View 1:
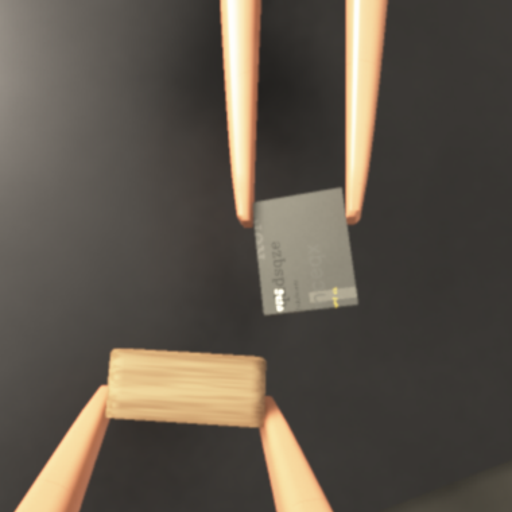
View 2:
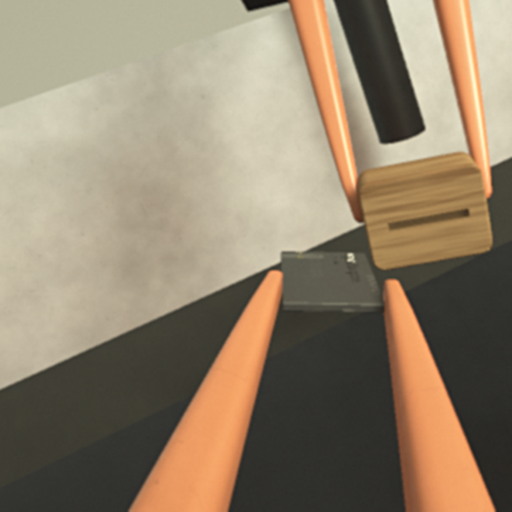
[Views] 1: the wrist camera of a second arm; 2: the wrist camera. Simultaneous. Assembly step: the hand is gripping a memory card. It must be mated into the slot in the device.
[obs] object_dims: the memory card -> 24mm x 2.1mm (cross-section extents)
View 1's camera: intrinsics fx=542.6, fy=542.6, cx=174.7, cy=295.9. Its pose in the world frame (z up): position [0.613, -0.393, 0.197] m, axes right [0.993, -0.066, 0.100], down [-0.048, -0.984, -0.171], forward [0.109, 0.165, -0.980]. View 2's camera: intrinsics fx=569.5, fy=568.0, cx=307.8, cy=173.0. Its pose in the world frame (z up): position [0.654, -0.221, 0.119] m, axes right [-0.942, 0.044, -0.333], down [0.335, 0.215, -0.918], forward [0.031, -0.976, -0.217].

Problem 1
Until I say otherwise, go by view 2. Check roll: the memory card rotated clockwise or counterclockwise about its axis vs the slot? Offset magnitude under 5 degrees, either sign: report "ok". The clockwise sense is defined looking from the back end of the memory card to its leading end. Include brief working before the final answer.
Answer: Across its leading end, its midline runs from (281, 254) to (364, 256)
Matched to the slot, that would run from (282, 264) to (363, 245)
So it's rolled about 16° clockwise
So: Clockwise
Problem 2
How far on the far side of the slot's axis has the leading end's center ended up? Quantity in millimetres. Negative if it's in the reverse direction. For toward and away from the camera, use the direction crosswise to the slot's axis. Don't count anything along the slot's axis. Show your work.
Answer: View 2: leading end at (322, 255), slot at (428, 219)
View 1: leading end at (310, 311), slot at (185, 357)
Let g be the gap along the axis, d the offset away from view 2's camera, and s the offset to the right in view 2
s ≈ -32.0 mm
In view 2 it looks -0.1 mm out along the axis: 0.37 g + 0.9 d + 0.22 s = -0.1
In view 1 it looks 14.2 mm out along the axis: 1.0 g - 0.09 d - 0.01 s = 14.2
Solving: g = 14.1 mm, d = 1.9 mm
So: 1.9
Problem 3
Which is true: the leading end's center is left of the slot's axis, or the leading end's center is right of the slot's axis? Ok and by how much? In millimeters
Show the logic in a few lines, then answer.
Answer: Leading end at (322, 255), slot at (428, 219)
Gap along the axis ≈ 14.2 mm
Pushed straight in, it lands at (325, 236)
Its miss has a component of 104.8 px left
Scale that way ≈ 3.27 px/mm
Offset = 104.8 / 3.27 = 32.0 mm
So: 32.0 mm left
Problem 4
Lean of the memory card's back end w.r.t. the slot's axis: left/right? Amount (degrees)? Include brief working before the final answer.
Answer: Leading end at (322, 255)
30 mm back along its center line: (333, 303)
If it were straight, that would be at (316, 307)
The difference has a component of 16.8 px right
At about 4.21 px/mm, that's 16.8 / 4.21 = 4.0 mm
Its back end leans asin(4.0 / 30) = 8° that way, so its leading end points left
So: 8 degrees right
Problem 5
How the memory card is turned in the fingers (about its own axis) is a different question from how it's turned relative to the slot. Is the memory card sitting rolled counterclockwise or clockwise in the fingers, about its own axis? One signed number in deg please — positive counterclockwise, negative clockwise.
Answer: 0
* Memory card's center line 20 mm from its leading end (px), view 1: (301, 238)
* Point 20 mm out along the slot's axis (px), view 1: (189, 283)
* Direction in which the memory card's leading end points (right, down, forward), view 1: [0.07, 0.98, -0.20]
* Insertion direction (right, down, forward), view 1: [-0.06, 0.98, -0.20]
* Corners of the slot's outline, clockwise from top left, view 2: (387, 223), (468, 208), (470, 216), (389, 231)
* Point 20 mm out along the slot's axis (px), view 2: (438, 246)
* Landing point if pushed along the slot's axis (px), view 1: (309, 365)
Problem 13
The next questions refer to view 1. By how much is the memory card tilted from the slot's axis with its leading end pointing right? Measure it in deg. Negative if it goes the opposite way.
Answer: 8
